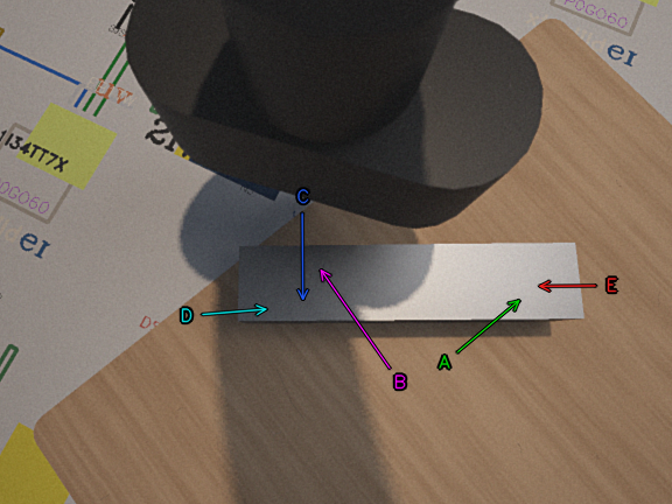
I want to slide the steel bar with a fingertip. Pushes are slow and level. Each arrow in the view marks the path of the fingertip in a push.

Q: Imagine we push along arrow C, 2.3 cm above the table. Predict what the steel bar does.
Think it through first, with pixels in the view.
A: The push goes from (302, 213) to (302, 299).
In the view, it goes mostly down.
The center of mass is at (401, 285). Projected to the push's height, it's at (405, 283).
The push's line passes left of the center of mass.
Pushing down, left of the center of mass, turns it counterclockwise.
Answer: It slides, and turns counterclockwise by about 20° (seen from above).
